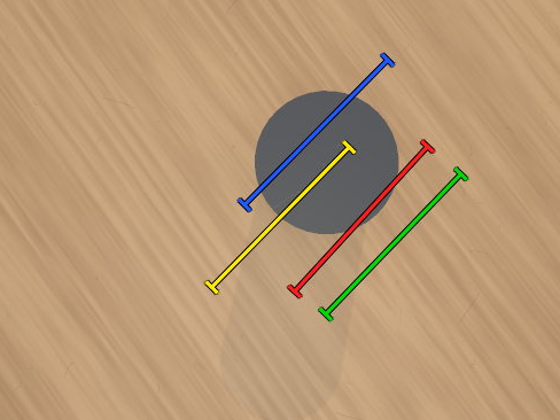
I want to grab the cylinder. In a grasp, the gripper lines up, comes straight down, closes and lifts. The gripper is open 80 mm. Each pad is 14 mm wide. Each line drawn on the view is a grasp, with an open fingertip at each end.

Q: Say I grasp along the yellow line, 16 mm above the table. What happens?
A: A finger hits the cylinder on the way in.
